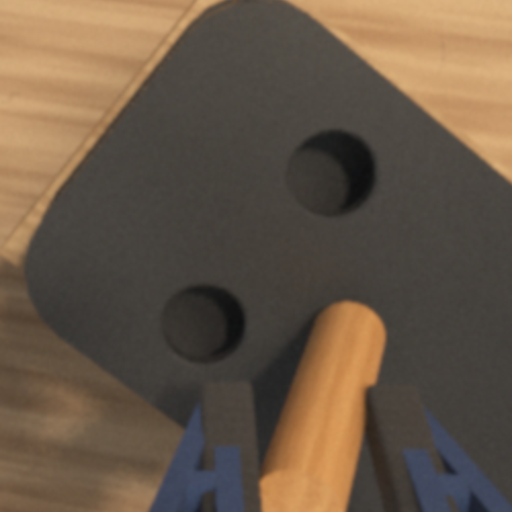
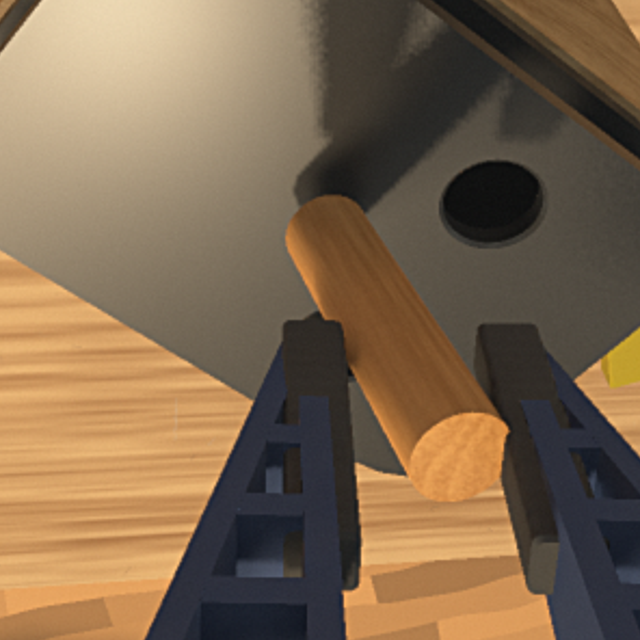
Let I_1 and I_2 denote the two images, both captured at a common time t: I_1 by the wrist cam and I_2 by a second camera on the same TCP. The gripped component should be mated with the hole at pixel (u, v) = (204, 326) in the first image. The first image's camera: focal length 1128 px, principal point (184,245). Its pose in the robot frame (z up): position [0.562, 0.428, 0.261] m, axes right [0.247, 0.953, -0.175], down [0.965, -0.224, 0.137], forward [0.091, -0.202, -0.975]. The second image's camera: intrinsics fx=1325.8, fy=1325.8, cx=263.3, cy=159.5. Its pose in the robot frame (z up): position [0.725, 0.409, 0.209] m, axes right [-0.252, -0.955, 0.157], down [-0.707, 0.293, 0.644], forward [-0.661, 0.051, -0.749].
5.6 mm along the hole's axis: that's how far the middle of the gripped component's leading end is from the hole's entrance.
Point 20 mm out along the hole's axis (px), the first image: (205,373)
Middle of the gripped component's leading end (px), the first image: (349,334)
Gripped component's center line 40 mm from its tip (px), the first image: (307,472)
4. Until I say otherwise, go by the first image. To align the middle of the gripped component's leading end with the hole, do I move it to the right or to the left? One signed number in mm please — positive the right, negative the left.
-23
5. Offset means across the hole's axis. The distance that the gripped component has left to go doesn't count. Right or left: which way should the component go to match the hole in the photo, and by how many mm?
Left, 23 mm
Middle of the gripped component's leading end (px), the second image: (326,232)
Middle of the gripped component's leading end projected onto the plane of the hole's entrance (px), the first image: (344,322)
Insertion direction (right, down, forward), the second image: [0.01, -0.54, 0.84]
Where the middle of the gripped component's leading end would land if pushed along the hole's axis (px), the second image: (325,208)
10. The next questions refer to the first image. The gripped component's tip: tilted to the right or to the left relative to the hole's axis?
Right
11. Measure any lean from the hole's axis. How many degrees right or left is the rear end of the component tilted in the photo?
16° left.
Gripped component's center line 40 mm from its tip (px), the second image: (432,409)
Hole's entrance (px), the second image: (493,205)
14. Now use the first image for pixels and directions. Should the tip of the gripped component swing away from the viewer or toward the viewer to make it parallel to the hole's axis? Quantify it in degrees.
Away, 3 deg
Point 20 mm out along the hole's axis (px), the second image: (515,297)
